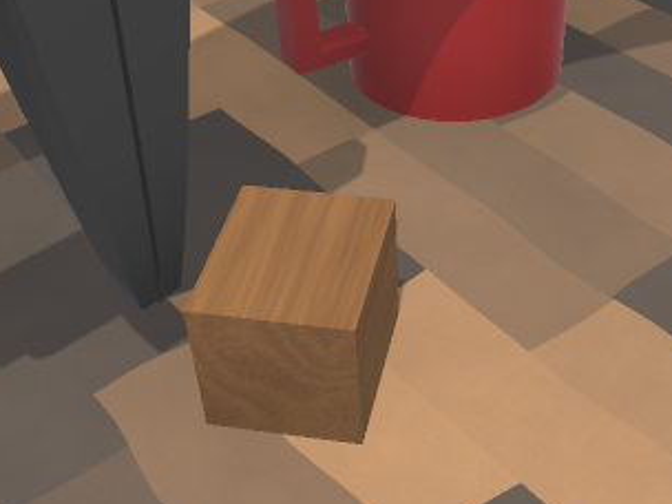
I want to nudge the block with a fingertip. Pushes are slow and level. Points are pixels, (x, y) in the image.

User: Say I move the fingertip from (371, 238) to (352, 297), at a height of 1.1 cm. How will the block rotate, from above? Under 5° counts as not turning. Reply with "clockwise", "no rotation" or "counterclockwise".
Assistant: clockwise
